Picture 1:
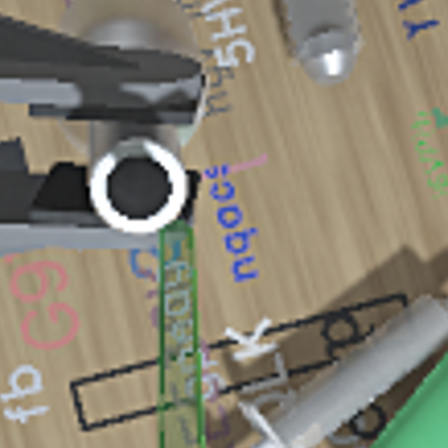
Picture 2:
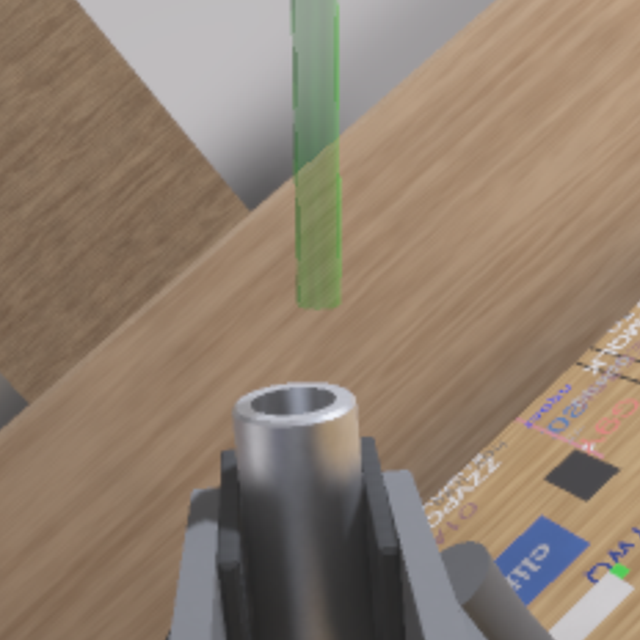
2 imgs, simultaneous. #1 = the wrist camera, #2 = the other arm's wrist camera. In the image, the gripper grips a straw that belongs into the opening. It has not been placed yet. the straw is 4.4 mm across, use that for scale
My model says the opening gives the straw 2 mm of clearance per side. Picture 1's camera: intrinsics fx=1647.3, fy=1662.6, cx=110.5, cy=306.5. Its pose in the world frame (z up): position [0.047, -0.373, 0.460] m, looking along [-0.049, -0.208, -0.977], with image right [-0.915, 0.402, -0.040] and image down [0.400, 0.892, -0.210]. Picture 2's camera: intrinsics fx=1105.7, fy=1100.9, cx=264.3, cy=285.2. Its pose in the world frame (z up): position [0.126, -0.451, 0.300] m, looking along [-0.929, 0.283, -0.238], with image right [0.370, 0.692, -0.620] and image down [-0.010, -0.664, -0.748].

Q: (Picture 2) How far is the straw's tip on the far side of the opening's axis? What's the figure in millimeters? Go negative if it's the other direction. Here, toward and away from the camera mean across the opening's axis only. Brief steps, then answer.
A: Picture 2: tip at (318, 303), opening at (293, 400)
Picture 1: tip at (176, 237), opening at (138, 187)
Let g be the gap along the axis, d the offset away from picture 2's camera, and s the offset to the right in picture 2
s ≈ 3.4 mm
In picture 2 it looks 9.3 mm out along the axis: 0.95 g + 0.32 d - 0.01 s = 9.3
In picture 1 it looks 3.9 mm across the axis (right is positive): 0.99 d - 0.15 s = 3.9
Solving: g = 8.3 mm, d = 4.5 mm
=> 4.5

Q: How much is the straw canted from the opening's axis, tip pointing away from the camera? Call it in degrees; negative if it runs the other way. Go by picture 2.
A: 2

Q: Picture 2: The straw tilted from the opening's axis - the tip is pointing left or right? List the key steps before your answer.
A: Tip at (318, 303)
20 mm back along its center line: (316, 99)
If it were straight, that would be at (300, 100)
The difference has a component of 15.2 px right
At about 10.61 px/mm, that's 15.2 / 10.61 = 1.4 mm
Its back end leans asin(1.4 / 20) = 4° that way, so its tip points left
=> left
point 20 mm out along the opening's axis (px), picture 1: (143, 240)
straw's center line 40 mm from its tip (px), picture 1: (179, 395)
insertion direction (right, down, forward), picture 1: [-0.01, -0.36, 0.93]
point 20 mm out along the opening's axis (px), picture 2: (273, 196)
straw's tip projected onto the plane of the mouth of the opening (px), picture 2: (326, 383)
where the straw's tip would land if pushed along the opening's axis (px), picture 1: (172, 215)
